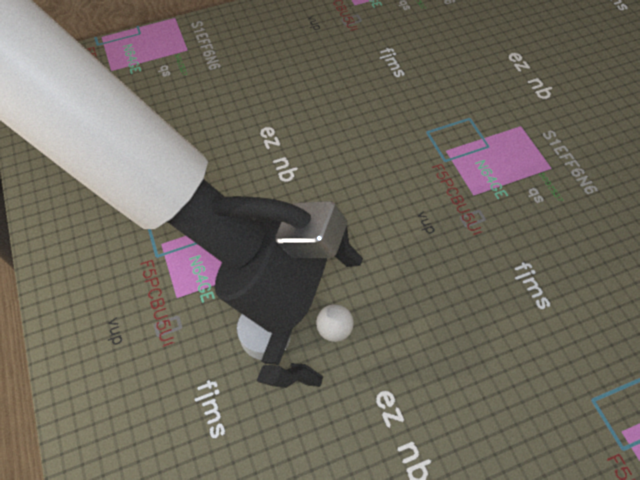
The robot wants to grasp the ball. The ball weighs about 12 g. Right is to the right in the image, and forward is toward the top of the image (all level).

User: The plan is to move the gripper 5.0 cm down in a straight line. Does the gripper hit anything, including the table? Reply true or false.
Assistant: true
